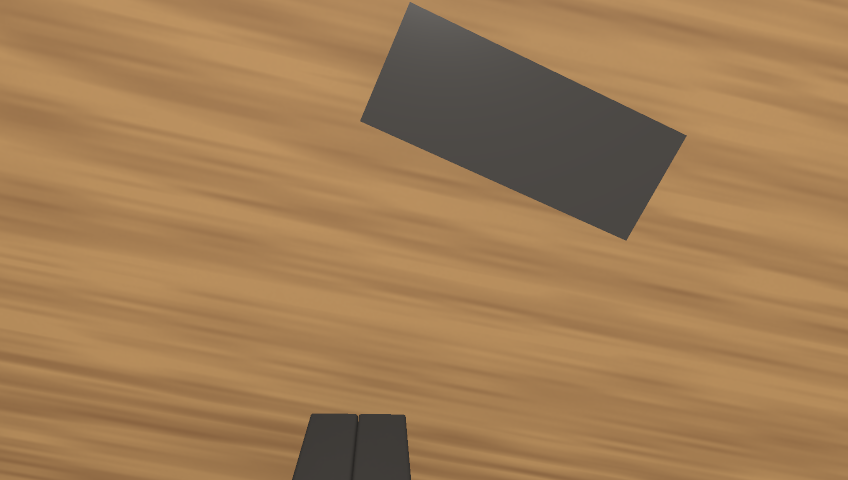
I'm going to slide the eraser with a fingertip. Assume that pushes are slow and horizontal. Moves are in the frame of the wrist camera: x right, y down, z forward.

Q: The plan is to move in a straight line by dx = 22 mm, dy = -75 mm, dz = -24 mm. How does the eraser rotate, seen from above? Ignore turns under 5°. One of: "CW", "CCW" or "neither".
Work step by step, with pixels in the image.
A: The push goes from [359, 448] to [479, 40].
In the image, it goes mostly up.
The center of mass is at [519, 124].
The push's line passes left of the center of mass.
Pushing up, left of the center of mass, turns it clockwise.
Answer: CW
